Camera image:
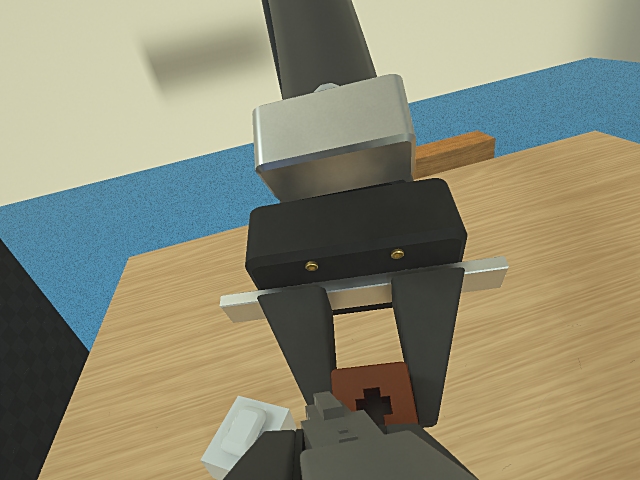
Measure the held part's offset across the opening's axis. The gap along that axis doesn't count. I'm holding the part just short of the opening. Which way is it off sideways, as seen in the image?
Left.
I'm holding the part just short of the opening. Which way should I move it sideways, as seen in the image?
Right.
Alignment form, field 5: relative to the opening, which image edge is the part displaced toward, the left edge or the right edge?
Left edge
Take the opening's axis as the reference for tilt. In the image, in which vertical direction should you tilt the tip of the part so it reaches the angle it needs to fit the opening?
Down
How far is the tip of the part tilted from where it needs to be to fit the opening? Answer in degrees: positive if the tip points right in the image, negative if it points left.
-15°
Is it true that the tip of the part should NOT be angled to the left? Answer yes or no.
yes
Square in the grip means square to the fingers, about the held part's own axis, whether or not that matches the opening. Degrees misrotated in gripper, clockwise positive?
-5°
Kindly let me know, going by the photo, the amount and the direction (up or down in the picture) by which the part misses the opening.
Down, 2 mm
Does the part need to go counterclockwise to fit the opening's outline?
No
